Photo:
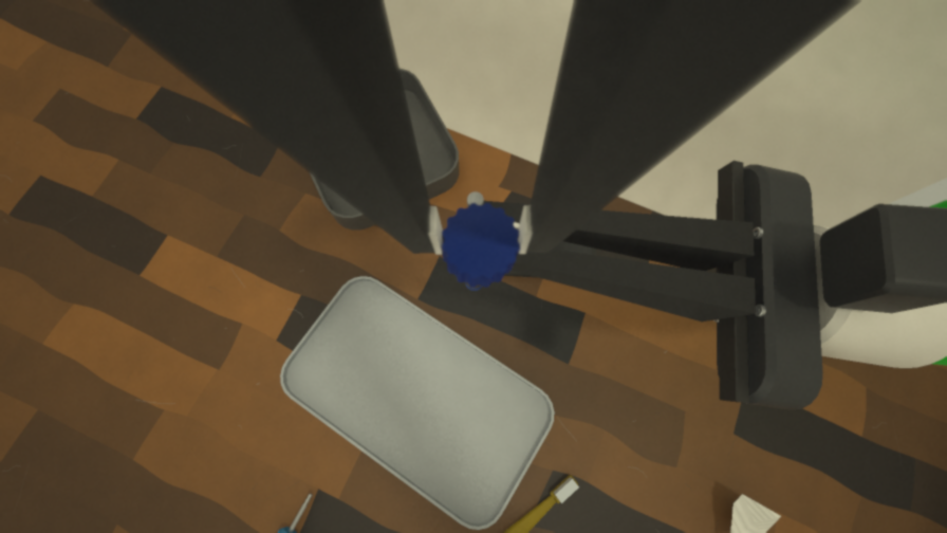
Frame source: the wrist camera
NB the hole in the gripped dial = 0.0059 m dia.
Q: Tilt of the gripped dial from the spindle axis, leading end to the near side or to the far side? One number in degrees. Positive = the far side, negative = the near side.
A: 0.0

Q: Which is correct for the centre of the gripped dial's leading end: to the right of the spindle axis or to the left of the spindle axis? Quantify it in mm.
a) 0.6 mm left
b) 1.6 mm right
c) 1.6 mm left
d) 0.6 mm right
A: b

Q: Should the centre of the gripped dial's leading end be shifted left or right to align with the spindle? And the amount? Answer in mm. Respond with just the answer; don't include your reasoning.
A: Left, 1.6 mm

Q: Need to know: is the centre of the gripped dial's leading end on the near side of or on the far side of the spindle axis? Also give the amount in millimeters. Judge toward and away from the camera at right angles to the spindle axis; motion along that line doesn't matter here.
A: Near side, 19.7 mm

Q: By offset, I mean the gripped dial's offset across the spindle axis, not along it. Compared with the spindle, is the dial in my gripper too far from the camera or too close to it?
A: It's too close to the camera.

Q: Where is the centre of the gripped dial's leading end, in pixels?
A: [478, 252]

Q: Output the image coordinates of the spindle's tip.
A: [475, 199]

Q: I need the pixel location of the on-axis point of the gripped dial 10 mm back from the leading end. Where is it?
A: [480, 242]

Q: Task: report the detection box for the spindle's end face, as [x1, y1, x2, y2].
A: [467, 191, 483, 206]

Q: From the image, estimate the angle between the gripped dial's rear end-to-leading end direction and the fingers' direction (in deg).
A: 3.4 deg

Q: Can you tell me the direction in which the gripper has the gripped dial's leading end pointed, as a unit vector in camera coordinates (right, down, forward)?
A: [-0.04, 0.25, 0.97]

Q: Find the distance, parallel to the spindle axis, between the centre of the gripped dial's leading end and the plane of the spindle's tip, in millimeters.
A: 2.8 mm

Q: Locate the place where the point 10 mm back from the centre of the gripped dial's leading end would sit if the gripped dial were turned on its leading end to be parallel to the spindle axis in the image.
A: [479, 242]

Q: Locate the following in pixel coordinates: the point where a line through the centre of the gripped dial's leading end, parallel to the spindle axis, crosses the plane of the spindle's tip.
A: [478, 254]
